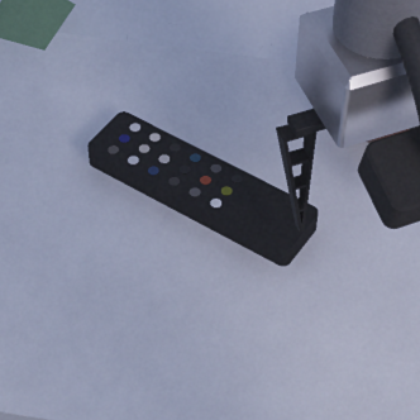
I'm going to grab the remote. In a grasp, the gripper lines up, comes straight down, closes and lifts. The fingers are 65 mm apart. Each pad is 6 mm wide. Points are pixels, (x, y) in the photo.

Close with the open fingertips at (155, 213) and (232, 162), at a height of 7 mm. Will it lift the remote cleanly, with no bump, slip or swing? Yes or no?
Yes
